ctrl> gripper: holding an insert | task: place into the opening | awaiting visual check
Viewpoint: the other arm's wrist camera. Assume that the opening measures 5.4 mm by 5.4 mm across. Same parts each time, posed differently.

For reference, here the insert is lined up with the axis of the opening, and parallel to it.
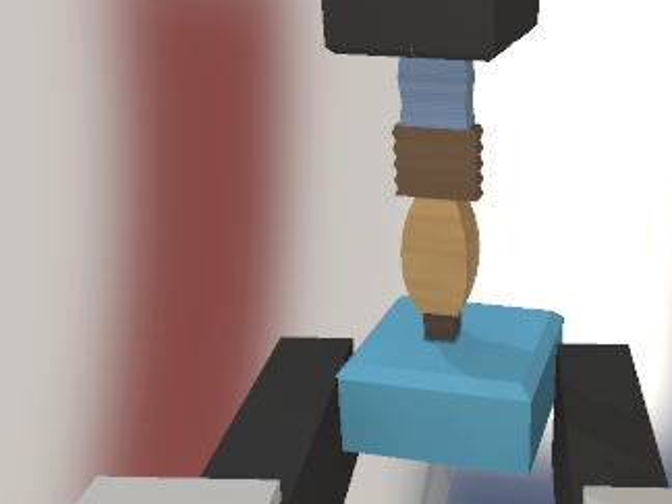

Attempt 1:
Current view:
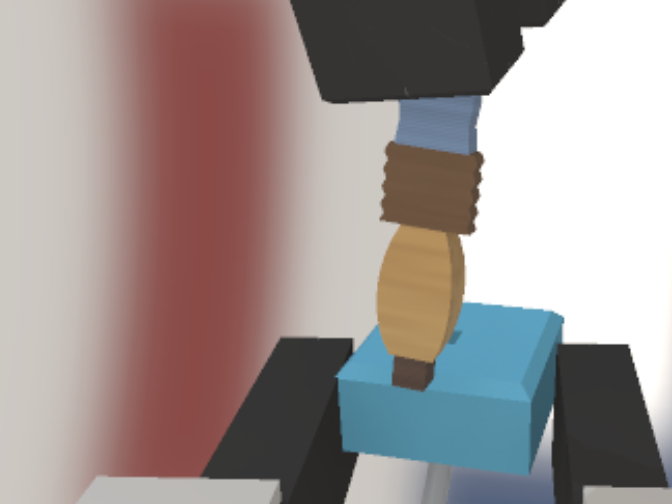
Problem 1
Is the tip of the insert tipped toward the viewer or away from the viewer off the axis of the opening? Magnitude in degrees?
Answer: 7° toward
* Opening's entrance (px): (443, 335)

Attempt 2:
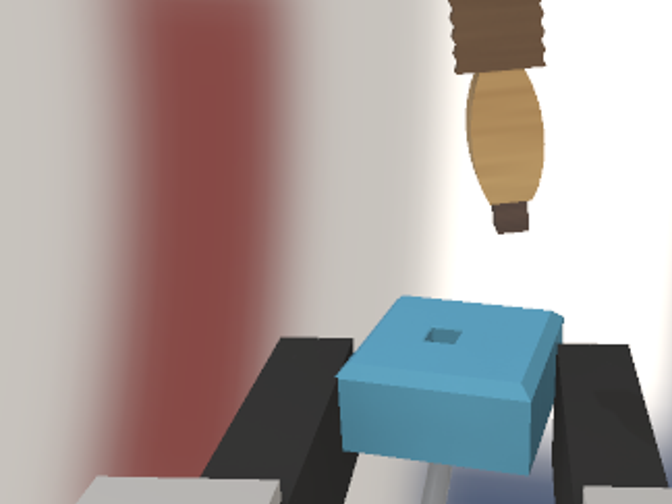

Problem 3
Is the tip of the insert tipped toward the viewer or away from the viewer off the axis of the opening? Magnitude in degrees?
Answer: 2° toward
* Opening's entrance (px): (443, 335)

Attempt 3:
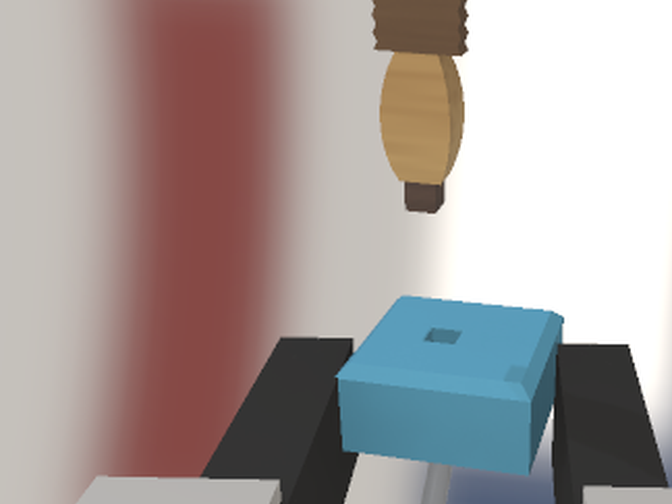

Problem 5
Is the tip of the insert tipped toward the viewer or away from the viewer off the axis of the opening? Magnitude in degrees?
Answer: 3° away
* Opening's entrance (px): (443, 335)

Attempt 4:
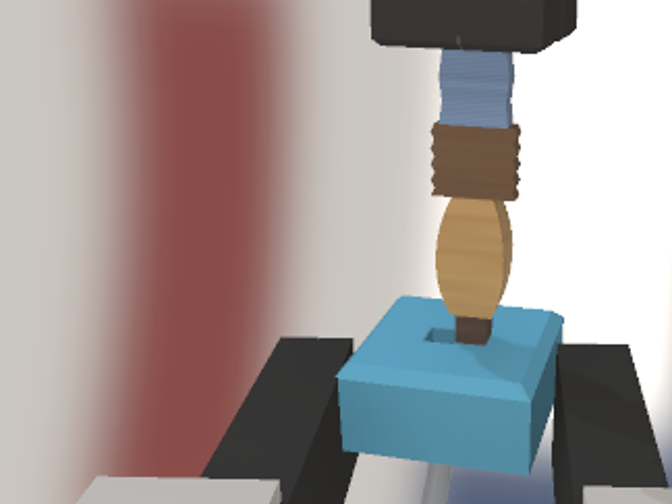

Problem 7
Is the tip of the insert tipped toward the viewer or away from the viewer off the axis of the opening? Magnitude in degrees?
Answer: 3° toward
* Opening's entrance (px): (443, 335)

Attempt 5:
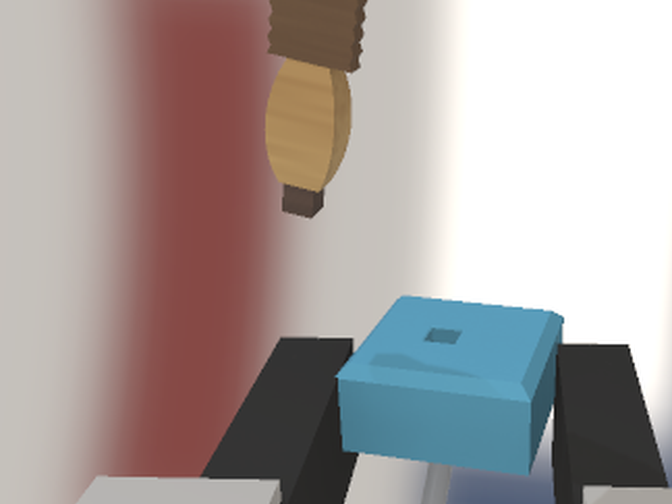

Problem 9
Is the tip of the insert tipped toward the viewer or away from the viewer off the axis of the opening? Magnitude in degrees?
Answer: 5° away
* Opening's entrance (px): (443, 335)

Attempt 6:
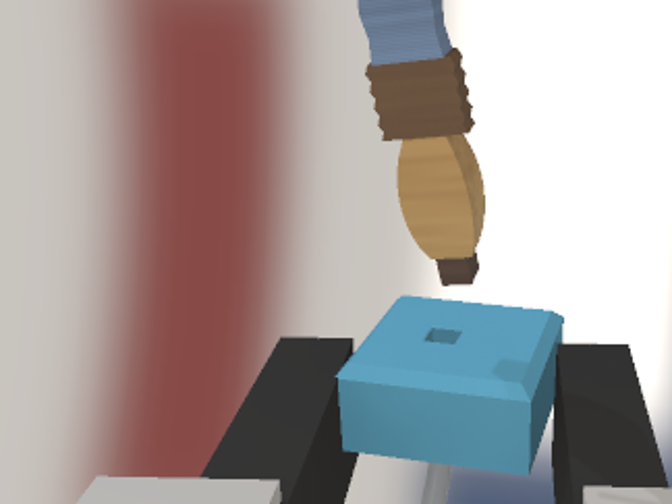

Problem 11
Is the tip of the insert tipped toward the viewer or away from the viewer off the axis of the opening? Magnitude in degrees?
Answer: 5° away
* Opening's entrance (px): (443, 335)
